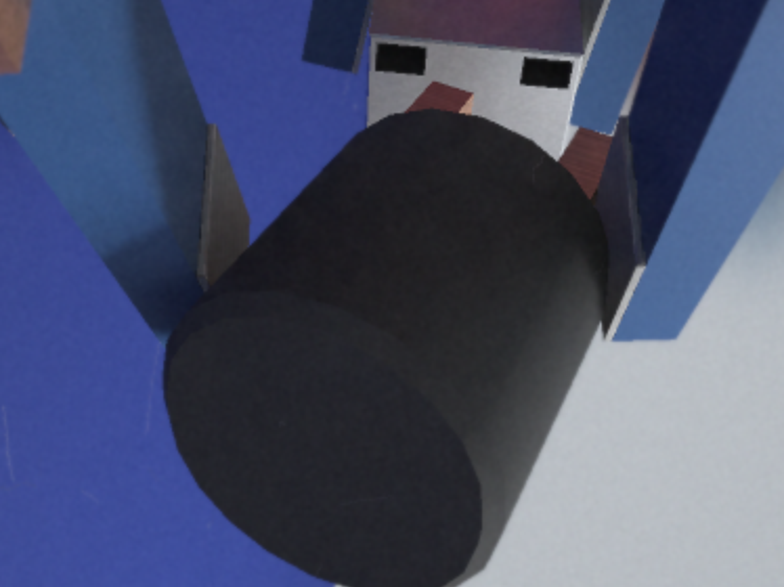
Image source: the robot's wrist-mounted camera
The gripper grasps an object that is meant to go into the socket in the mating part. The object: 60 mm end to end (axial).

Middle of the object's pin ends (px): x=515, y=174
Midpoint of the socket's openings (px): x=467, y=115
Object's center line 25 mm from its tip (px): x=449, y=272
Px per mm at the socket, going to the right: 6.4
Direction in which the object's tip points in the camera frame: [0.38, -0.54, 0.76]
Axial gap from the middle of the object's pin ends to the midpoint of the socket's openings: 14.6 mm
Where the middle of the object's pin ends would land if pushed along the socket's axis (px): x=515, y=112
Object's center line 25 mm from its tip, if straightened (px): x=515, y=303
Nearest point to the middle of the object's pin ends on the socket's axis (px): x=464, y=178
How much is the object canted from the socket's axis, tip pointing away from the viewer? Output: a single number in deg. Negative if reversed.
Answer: 9
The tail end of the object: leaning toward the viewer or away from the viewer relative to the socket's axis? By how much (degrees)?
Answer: 9° toward
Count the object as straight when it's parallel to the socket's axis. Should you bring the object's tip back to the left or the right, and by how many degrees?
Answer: The left, 20°
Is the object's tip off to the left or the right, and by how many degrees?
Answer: The right, 20°
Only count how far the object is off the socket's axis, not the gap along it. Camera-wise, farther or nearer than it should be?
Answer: Nearer
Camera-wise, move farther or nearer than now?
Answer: Farther
